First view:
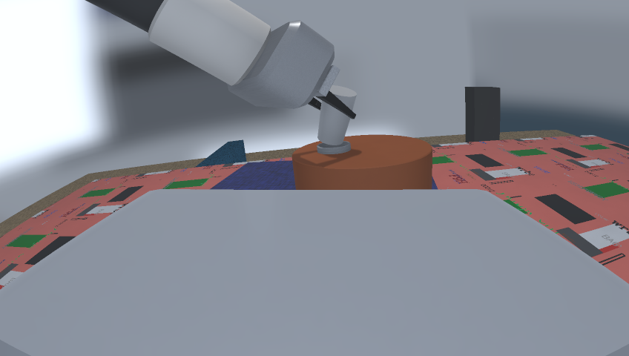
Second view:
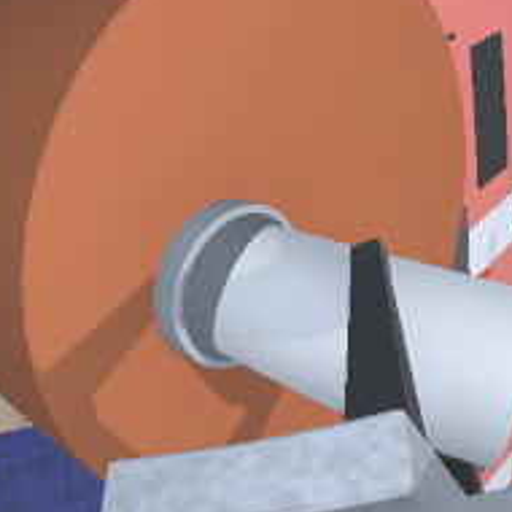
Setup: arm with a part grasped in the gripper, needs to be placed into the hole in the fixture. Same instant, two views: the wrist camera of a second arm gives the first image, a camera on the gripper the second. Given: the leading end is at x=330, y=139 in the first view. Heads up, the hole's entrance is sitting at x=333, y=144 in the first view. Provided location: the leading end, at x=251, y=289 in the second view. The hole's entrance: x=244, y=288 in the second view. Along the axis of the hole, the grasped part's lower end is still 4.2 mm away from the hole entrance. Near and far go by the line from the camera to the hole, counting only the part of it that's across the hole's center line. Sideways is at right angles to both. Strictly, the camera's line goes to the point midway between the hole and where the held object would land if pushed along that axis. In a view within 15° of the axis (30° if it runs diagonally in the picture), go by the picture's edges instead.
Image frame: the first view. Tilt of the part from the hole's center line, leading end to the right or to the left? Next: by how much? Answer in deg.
15° left
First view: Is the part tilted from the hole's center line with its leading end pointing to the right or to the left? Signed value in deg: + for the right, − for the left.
-15
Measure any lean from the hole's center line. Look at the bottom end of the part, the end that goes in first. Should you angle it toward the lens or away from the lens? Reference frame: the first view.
toward
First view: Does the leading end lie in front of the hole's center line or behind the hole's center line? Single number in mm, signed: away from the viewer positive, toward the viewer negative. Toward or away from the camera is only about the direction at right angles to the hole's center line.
+2.2
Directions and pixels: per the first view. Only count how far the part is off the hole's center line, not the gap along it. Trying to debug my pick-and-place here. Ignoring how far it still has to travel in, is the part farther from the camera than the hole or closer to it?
Farther
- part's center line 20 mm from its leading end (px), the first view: x=334, y=118
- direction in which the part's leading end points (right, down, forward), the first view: [-0.17, 0.83, 0.54]
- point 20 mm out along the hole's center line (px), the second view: x=340, y=322
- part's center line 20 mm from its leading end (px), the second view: x=368, y=334
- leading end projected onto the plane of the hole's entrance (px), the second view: x=232, y=283
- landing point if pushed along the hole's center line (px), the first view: x=330, y=143
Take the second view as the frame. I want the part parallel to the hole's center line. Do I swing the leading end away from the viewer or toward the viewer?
away
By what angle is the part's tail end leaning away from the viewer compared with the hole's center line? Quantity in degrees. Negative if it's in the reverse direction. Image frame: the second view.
+21
